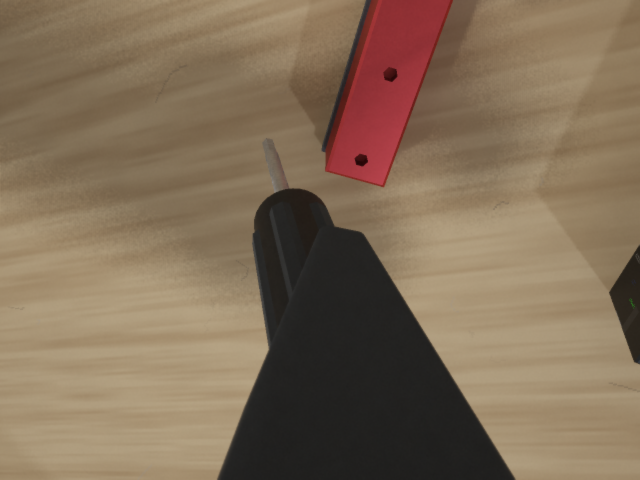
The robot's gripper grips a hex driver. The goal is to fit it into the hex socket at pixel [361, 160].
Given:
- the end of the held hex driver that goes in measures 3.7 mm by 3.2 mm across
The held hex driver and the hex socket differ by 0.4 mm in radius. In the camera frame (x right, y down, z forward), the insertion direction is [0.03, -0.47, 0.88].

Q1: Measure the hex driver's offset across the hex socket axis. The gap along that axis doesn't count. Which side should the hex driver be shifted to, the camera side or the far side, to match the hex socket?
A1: The far side, 8.3 mm.

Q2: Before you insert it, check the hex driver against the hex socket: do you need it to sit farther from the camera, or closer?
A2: Farther

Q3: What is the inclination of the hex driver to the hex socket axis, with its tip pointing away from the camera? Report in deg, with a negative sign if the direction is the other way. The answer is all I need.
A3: 0

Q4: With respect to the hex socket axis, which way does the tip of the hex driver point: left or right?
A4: Left

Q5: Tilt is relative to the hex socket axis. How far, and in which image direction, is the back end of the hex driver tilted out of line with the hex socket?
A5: 11° to the right
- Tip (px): (268, 143)
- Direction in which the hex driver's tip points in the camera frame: [-0.17, -0.48, 0.86]
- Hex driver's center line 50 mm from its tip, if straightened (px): (245, 220)
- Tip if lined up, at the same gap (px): (363, 176)
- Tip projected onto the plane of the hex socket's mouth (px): (272, 128)
